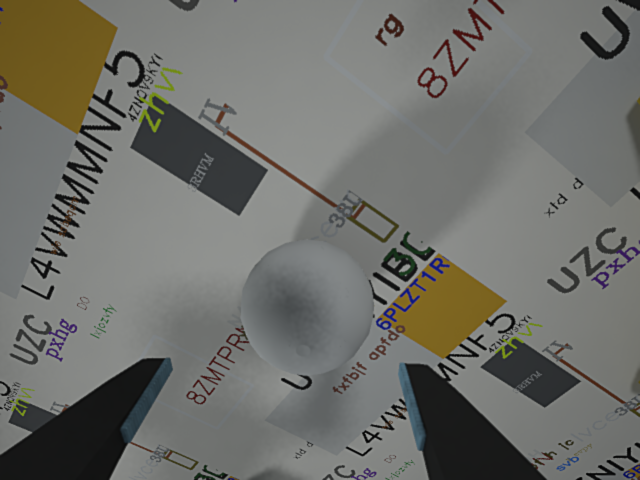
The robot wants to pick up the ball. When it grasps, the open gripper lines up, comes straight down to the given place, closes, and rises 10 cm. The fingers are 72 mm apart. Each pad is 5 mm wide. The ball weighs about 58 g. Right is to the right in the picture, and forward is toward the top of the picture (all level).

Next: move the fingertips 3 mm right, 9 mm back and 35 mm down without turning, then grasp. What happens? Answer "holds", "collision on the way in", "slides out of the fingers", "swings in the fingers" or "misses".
holds

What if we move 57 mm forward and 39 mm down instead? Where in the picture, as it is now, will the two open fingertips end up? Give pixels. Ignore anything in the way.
(192, 163) and (391, 165)

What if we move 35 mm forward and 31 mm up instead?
(66, 341) and (450, 349)

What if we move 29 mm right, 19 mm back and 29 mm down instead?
(279, 348) and (450, 352)

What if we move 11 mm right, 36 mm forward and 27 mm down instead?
(218, 228) and (424, 231)
